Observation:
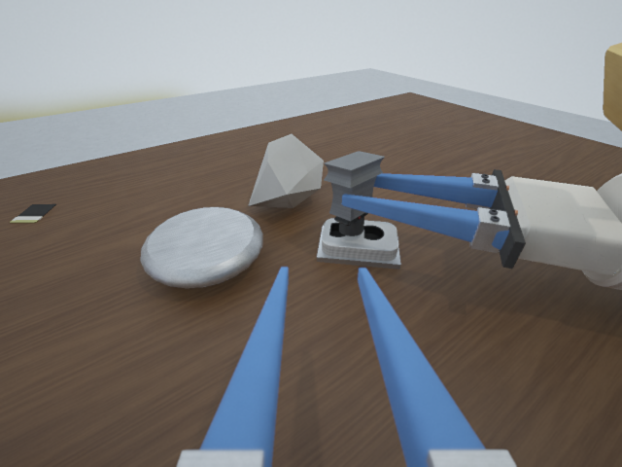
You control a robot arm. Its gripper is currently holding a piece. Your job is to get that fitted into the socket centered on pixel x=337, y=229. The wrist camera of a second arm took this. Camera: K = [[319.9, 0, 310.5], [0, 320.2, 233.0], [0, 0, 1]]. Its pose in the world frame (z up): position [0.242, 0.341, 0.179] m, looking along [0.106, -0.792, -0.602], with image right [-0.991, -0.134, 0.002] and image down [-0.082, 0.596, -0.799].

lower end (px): (351, 230)
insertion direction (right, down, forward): [0.00, 0.80, 0.60]
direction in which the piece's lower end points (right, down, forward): [0.01, 0.87, 0.49]
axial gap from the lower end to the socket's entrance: 3.8 mm
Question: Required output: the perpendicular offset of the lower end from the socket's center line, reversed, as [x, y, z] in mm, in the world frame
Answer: [11.5, -4.7, 0.0]
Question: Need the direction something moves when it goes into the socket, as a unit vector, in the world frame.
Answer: [0.00, 0.00, -1.00]
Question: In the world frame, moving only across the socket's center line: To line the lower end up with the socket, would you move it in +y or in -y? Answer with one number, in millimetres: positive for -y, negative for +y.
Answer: 4.7
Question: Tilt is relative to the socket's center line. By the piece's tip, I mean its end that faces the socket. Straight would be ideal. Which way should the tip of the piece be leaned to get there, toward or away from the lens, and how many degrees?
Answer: Away from the lens, 7.5°
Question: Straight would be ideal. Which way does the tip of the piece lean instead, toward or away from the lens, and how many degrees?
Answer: Toward the lens, 7.5°
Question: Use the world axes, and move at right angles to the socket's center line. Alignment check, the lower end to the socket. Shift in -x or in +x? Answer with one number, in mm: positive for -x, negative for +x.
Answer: -11.5
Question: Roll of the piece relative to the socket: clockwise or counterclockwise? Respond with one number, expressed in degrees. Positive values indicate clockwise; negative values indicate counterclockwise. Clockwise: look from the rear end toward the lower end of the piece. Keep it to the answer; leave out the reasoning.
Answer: 34.8
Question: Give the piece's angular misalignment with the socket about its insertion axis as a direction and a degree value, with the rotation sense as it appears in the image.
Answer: clockwise 34.8 deg
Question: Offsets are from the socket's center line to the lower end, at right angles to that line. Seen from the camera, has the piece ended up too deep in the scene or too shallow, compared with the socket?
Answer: Too shallow
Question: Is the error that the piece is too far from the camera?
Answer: No
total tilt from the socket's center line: 7.7 degrees
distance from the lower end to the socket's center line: 12.4 mm
